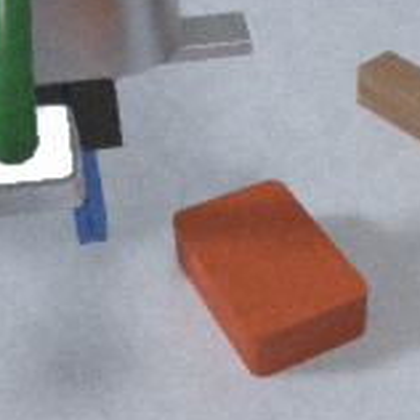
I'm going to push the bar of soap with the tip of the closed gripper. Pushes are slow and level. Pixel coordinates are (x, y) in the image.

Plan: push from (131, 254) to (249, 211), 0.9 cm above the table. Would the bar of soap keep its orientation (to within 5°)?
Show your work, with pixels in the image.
In the image, it goes mostly right.
The center of mass is at (267, 272).
The push's line passes above the center of mass.
Pushing right, above the center of mass, turns it clockwise.
Answer: No.
